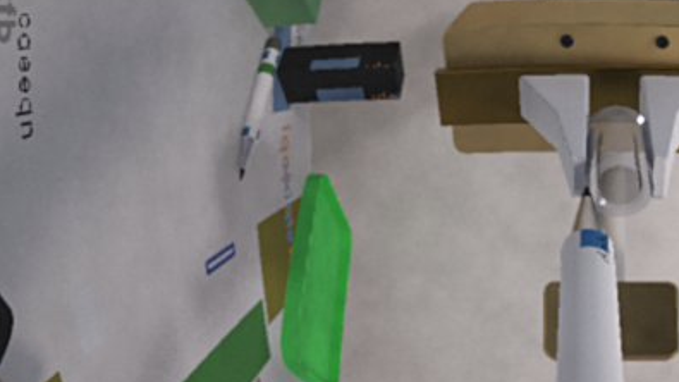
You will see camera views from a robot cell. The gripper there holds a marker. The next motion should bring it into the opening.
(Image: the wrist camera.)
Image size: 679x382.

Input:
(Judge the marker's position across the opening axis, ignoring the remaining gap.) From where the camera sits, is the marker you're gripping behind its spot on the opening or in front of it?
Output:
In front
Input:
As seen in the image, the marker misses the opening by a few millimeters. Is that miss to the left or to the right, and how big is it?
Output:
To the left, 8.6 mm
